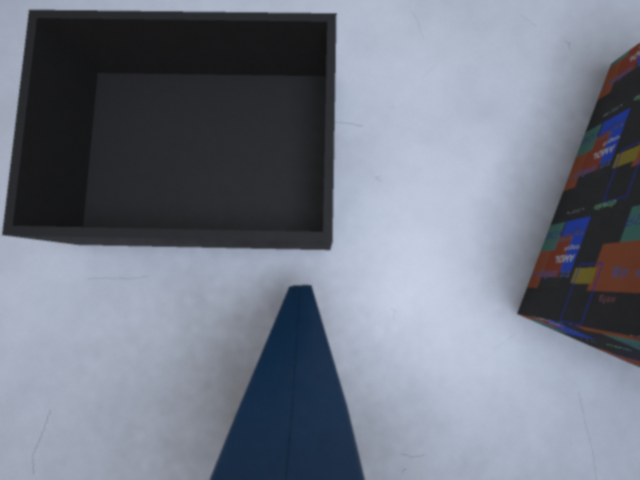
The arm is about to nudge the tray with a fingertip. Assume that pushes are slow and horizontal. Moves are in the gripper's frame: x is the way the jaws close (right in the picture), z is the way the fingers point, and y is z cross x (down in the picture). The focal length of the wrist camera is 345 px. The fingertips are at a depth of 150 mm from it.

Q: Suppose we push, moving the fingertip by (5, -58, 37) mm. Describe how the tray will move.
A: It slides, and turns counterclockwise by about 25° (seen from above).

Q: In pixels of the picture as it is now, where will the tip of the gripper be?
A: (304, 138)

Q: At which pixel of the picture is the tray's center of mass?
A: (198, 146)

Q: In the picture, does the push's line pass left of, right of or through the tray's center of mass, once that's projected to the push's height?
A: Right of it

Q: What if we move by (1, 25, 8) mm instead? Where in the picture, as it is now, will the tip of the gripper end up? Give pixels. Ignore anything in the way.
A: (306, 324)

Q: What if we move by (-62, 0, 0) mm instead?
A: (158, 298)

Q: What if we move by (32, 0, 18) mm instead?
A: (367, 265)

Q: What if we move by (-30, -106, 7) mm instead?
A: (182, 5)
